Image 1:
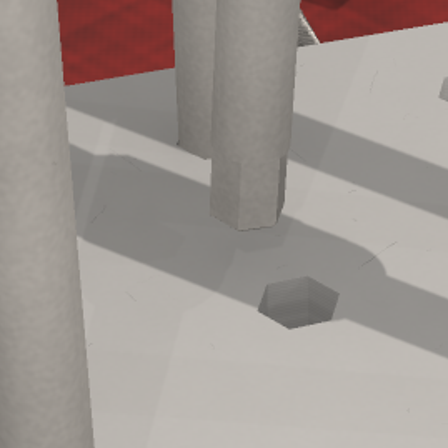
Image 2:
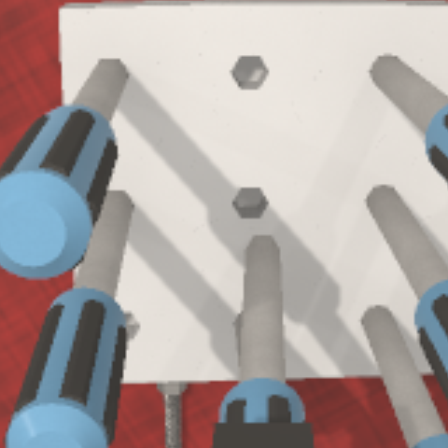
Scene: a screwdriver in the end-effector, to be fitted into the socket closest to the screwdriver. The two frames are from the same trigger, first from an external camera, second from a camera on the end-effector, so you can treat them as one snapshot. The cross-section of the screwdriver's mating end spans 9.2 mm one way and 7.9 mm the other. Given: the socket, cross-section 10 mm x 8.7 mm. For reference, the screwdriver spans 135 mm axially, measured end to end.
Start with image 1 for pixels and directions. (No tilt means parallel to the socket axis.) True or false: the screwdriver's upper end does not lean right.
false

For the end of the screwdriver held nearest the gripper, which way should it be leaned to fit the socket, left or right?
left

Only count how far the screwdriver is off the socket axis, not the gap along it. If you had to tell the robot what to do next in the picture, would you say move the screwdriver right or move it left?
I'd say move it right.

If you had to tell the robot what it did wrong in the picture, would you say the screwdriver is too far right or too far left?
I'd say it's too far left.

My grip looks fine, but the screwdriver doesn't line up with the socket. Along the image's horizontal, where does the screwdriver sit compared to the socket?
To the left of it.

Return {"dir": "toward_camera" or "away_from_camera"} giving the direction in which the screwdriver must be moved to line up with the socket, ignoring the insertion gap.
{"dir": "toward_camera"}

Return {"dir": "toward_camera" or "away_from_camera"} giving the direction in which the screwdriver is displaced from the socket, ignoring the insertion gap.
{"dir": "away_from_camera"}

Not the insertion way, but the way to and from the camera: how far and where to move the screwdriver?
10 mm closer to the camera
